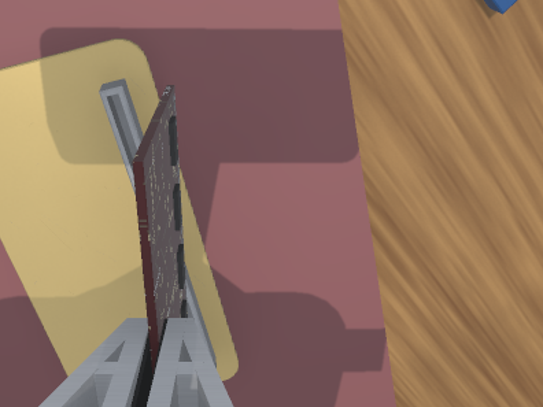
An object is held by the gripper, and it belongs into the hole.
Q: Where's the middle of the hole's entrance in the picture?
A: x=165, y=250

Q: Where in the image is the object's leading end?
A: x=181, y=256

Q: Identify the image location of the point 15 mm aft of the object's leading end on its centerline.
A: x=175, y=287

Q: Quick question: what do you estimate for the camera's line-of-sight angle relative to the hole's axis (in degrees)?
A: 28

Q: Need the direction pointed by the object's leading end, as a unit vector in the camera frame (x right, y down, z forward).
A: [0.00, -0.53, 0.85]

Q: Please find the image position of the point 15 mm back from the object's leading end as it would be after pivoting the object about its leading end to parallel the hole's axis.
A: x=179, y=288

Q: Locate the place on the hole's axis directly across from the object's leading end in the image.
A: x=163, y=272

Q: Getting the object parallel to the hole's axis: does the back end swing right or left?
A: Right

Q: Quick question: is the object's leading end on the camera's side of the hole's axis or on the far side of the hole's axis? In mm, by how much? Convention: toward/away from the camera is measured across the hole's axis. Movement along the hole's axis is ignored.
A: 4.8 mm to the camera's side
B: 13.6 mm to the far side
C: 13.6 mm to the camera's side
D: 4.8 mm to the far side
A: A

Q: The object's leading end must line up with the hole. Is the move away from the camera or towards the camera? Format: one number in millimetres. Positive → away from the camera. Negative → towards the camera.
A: 4.8

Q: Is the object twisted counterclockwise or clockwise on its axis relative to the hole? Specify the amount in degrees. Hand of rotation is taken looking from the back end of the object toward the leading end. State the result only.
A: 13 degrees clockwise
